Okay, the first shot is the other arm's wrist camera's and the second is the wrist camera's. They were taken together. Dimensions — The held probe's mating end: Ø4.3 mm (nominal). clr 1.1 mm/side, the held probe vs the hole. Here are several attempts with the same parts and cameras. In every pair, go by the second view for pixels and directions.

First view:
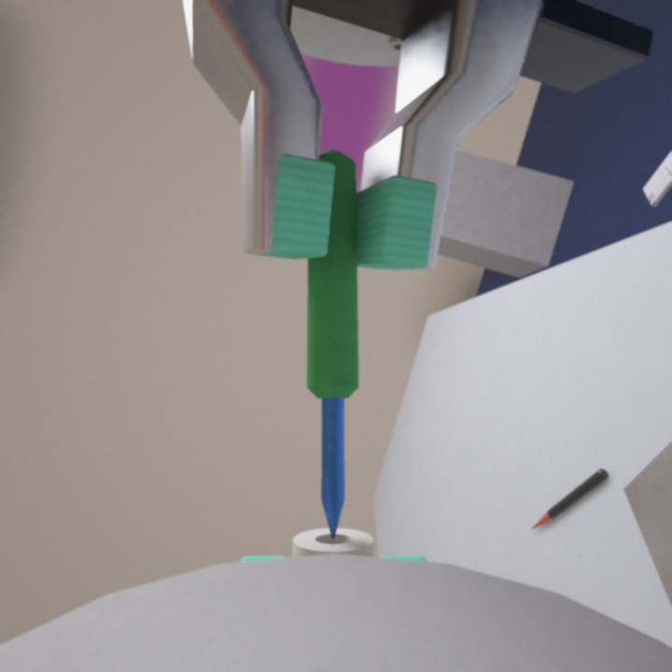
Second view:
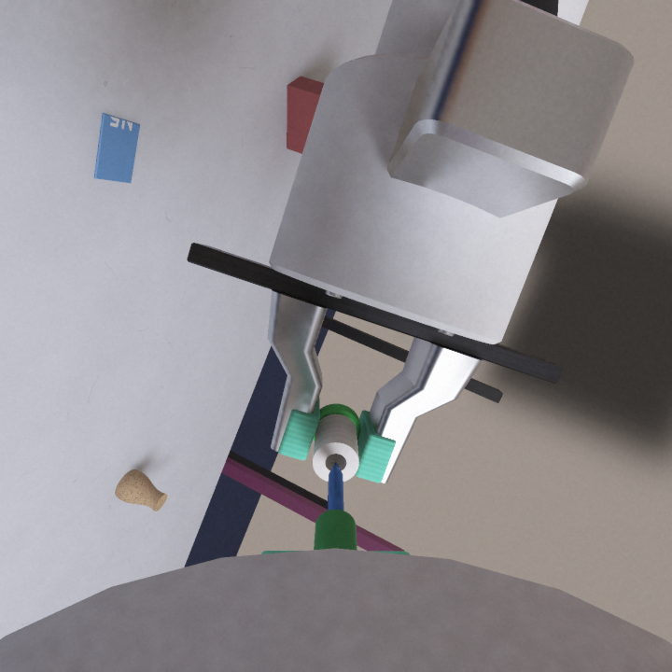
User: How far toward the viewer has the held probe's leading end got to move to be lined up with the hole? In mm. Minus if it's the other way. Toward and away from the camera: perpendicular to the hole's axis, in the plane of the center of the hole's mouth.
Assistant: 0.0

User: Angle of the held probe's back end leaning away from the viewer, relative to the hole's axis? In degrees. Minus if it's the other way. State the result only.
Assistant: 0

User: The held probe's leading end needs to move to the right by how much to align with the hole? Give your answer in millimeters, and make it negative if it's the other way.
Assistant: 0.0
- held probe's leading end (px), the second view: [335, 463]
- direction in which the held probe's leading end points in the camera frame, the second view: [0.00, -0.29, 0.96]

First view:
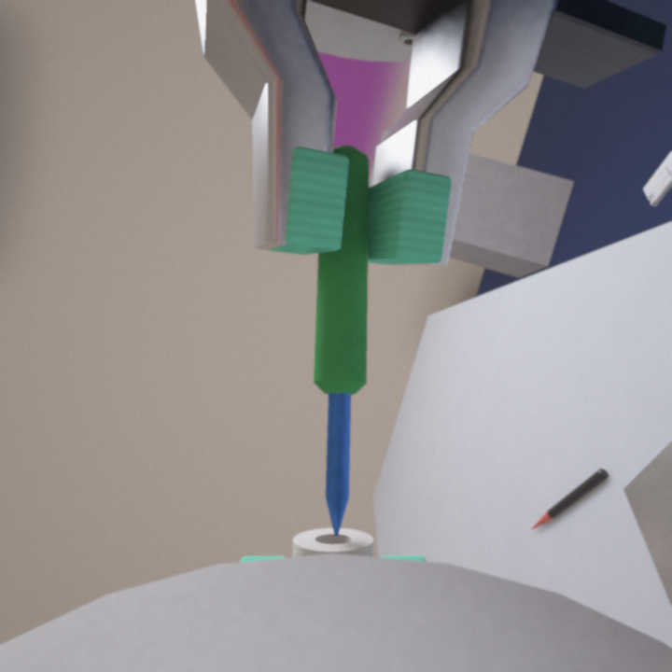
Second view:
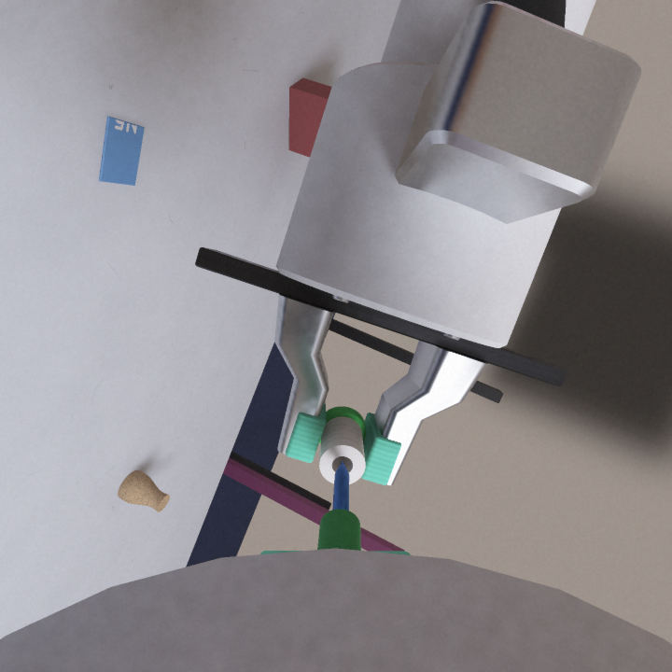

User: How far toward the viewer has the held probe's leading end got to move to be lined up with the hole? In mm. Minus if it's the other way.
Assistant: -1.7

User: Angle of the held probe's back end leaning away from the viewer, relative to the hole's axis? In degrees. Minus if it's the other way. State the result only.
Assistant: 0

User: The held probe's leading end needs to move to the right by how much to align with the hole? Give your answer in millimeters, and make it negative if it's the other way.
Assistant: 0.0
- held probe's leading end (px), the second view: [342, 462]
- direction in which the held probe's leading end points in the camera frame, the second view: [0.04, -0.30, 0.95]
